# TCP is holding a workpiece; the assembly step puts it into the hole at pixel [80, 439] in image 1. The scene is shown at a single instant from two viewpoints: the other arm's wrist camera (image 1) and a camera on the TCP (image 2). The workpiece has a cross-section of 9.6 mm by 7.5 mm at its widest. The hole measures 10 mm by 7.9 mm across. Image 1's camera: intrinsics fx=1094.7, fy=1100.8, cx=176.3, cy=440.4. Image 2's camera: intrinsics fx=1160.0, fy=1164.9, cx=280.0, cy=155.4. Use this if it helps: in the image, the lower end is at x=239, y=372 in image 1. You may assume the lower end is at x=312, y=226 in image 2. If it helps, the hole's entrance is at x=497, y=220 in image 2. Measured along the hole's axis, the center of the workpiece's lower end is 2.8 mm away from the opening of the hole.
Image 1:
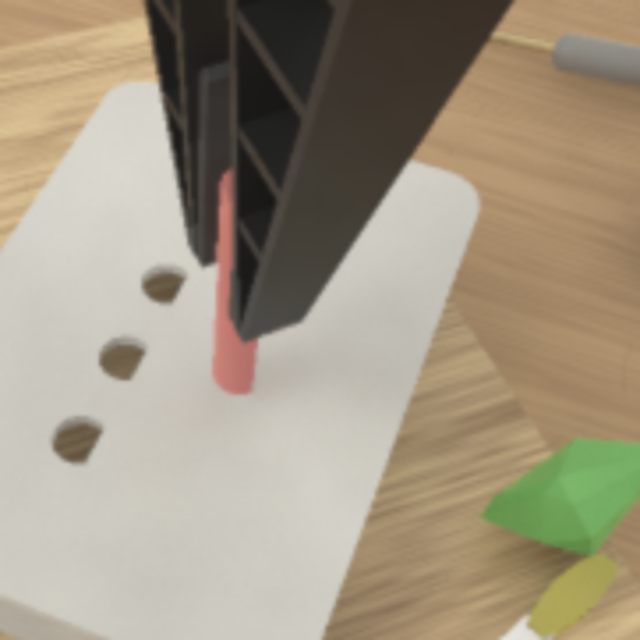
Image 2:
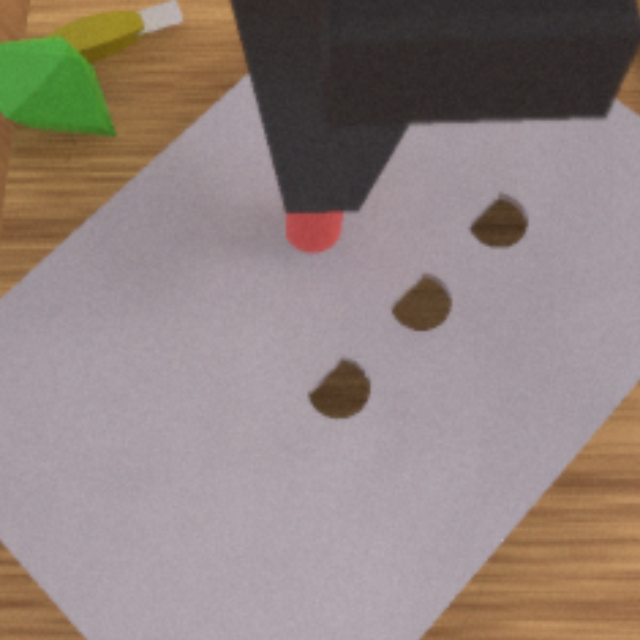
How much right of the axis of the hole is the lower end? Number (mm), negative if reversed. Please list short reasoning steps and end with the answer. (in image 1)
Lower end at x=239, y=372, hole at x=80, y=439
Gap along the axis ≈ 2.8 mm
Pushed straight in, it lands at x=237, y=381
Its miss has a component of 156.4 px right
Scale that way ≈ 5.65 px/mm
Offset = 156.4 / 5.65 = 27.7 mm
=> 27.7
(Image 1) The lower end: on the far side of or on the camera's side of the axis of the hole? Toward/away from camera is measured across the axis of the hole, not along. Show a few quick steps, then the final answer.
Image 1: lower end at x=239, y=372, hole at x=80, y=439
Image 2: lower end at x=312, y=226, hole at x=497, y=220
Let g be the gap along the axis, d the offset away from image 1's camera, and s the offset to the right in image 1
s ≈ 27.7 mm
In image 1 it looks 9.2 mm out along the axis: 0.54 g + 0.83 d - 0.11 s = 9.2
In image 2 it looks -9.4 mm out along the axis: 0.41 g - 0.91 d + 0.05 s = -9.4
Solving: g = 2.6 mm, d = 13.0 mm
=> Far side
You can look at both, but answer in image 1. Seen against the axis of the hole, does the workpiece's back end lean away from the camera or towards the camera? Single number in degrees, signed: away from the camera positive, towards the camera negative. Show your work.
If it were straight, the workpiece would be seen about 36° from end-on
It's seen about 33° from end-on
Its back end leans 36 - 33 = 3° towards the camera, so its lower end points away from the camera
=> -3
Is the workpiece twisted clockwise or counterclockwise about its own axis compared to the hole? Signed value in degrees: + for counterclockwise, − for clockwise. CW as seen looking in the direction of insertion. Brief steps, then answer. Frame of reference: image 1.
Across its lower end, its midline runs from x=218, y=370 to x=260, y=375
Matched to the hole, that would run from x=219, y=366 to x=258, y=379
So it's rolled about 16° counterclockwise
=> 16
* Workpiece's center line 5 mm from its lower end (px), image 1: x=240, y=357
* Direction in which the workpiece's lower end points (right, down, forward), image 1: [0.00, 0.49, 0.87]
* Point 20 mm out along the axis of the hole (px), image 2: x=512, y=166
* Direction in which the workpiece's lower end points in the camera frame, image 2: [0.01, 0.49, 0.87]
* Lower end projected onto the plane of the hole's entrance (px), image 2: x=313, y=233
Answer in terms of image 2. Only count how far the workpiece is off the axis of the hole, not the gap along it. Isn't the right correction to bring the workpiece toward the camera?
No
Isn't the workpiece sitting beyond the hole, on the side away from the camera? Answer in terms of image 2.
No
